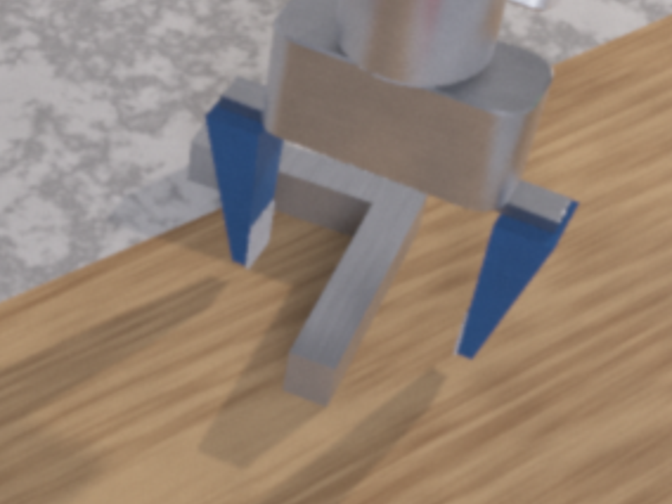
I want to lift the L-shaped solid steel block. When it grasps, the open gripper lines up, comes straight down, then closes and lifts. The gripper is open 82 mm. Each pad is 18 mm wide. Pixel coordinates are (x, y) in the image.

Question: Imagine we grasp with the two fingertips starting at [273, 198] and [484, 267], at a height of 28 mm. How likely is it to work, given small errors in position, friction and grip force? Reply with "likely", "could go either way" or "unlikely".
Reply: unlikely
